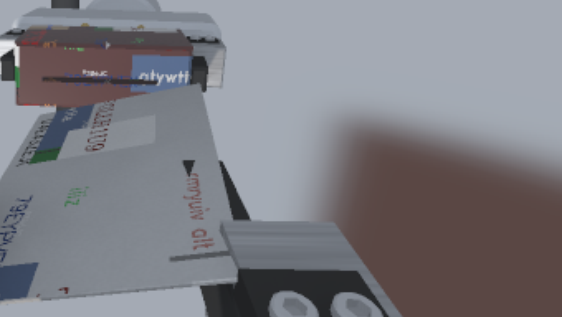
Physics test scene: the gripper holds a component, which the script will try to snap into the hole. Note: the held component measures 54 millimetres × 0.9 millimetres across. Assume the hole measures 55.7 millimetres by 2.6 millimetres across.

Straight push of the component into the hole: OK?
Not yet. Swing the component's back end 5° to the right and 3° toward the top of the picture, pivoting on its tip. Turn it 16° clockwise, as seen from its back end. Shift the component 8.1 mm to the left and 13.4 mm toward the bottom of the picture. Then push it straight in.
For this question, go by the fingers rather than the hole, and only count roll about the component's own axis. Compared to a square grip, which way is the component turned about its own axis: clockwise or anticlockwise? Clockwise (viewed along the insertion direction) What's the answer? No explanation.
Anticlockwise
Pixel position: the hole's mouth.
[99, 80]
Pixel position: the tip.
[116, 100]
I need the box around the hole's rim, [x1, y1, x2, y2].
[41, 76, 158, 85]
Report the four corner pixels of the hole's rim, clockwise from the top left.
[41, 76], [158, 80], [157, 85], [42, 81]
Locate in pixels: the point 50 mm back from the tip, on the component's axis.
[98, 179]
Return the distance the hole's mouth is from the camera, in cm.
22.5 cm
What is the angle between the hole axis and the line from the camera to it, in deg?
16°
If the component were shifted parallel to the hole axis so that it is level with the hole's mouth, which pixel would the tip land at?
[117, 53]
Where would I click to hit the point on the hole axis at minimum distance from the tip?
[91, 137]
